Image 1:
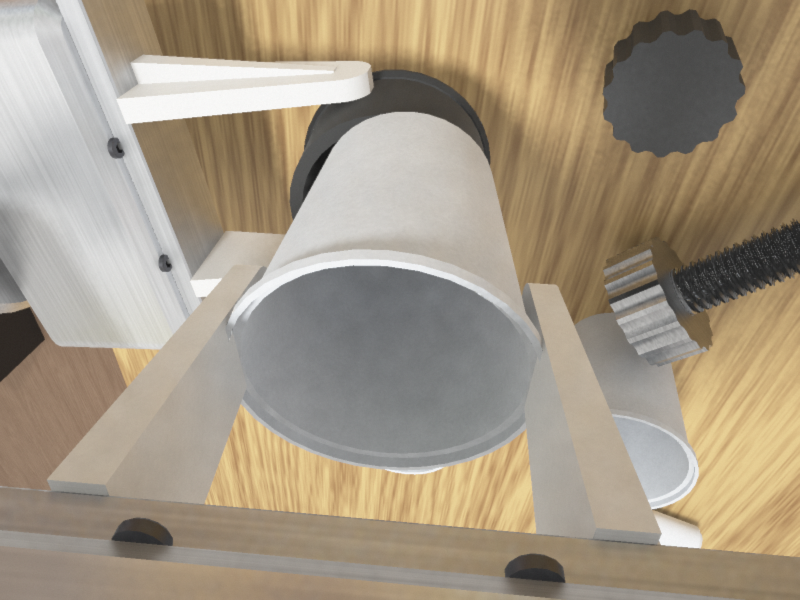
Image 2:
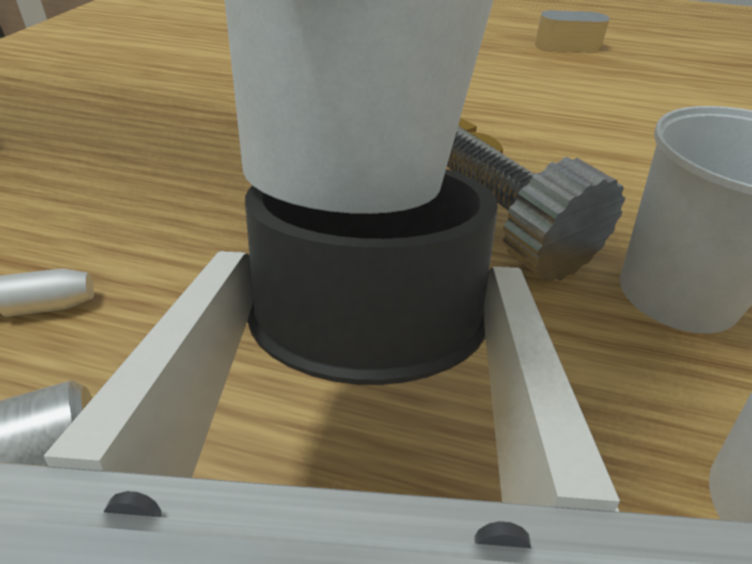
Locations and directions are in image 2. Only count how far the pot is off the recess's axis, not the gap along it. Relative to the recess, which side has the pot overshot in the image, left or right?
Left
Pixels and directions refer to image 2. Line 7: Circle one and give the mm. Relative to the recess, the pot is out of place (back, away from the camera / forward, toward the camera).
Back, away from the camera, 5.9 mm
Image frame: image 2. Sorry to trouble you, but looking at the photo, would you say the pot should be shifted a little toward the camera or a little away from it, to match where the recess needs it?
toward
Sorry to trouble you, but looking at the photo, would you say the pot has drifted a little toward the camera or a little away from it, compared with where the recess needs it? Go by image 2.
away
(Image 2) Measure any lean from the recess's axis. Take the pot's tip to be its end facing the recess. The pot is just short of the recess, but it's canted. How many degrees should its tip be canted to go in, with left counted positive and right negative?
-5°
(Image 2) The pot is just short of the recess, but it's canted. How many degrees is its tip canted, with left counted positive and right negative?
+5°
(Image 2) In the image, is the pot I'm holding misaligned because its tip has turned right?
No
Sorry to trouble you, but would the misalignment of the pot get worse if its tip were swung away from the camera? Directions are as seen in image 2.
Yes
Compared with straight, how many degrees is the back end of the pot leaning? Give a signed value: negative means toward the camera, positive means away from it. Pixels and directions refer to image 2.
-2°
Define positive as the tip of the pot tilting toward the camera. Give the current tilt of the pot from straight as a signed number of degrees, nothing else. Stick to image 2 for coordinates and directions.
-2
